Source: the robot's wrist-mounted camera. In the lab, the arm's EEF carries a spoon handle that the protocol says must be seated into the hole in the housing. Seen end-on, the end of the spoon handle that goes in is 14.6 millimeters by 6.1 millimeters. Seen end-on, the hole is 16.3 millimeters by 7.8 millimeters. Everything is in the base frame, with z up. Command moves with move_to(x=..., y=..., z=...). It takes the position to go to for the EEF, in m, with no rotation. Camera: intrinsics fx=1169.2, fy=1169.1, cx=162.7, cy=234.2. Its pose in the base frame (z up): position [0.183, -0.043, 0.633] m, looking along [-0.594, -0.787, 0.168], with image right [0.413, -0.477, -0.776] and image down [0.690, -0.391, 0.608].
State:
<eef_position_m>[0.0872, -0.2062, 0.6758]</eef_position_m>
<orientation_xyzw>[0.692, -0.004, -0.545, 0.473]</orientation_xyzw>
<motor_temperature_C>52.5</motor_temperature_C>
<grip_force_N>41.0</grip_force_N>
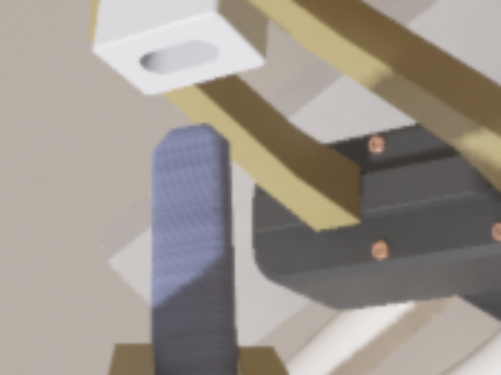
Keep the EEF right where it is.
move_to(x=0.0872, y=-0.2062, z=0.6758)

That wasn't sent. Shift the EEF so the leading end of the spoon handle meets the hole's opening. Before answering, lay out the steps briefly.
Now at [0.0872, -0.2062, 0.6758]
Move by [-0.0107, 0.0060, -0.0066]
x: 0.0872 - 0.0107 = 0.0765
y: -0.2062 + 0.0060 = -0.2002
z: 0.6758 - 0.0066 = 0.6692
=> move_to(x=0.0765, y=-0.2002, z=0.6692)
